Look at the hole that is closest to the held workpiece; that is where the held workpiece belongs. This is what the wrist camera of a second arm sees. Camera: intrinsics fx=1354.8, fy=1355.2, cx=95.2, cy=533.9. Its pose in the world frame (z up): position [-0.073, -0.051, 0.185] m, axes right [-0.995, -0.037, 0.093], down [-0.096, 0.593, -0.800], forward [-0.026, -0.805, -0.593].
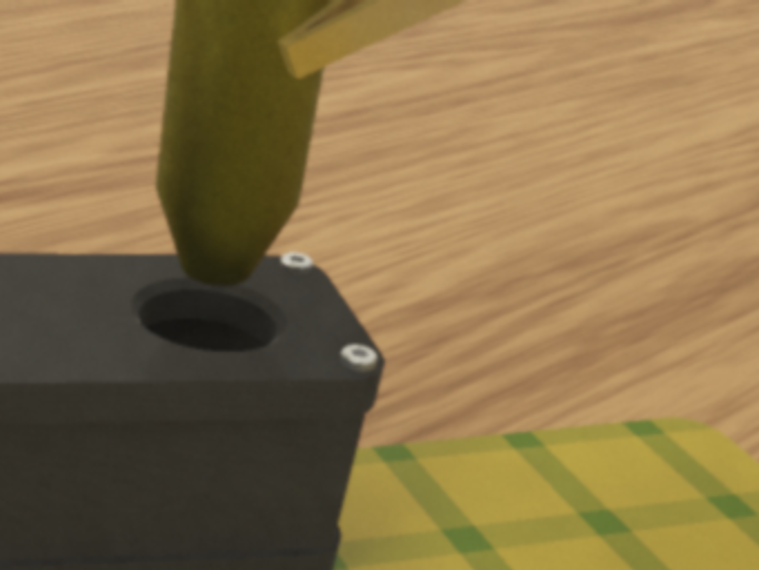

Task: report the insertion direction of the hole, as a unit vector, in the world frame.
[0.00, 0.00, -1.00]

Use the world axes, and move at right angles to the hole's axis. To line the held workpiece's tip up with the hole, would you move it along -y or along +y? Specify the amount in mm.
0 mm

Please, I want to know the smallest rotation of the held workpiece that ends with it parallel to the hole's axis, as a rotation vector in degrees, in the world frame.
[3, -1, 0]

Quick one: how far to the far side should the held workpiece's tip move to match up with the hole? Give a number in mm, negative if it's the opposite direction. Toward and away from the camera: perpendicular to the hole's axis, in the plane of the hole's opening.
0

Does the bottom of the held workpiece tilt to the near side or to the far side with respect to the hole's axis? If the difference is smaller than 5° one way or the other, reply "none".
none

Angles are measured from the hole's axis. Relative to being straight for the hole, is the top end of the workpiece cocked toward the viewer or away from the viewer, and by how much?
Toward the viewer, 4°

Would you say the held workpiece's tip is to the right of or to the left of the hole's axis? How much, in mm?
0 mm

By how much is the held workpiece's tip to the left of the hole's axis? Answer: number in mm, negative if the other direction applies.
0

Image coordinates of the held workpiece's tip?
x=216, y=268

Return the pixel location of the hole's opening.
x=209, y=313

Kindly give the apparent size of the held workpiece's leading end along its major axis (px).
70

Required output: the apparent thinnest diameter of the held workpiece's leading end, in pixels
34

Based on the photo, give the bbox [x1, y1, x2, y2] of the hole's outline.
[140, 281, 277, 347]

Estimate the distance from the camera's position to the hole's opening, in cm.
24.3 cm

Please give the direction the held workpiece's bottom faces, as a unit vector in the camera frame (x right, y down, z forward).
[-0.07, 0.76, 0.64]

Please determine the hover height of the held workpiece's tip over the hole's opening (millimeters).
9

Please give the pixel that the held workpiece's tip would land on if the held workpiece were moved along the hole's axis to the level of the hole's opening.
x=209, y=313
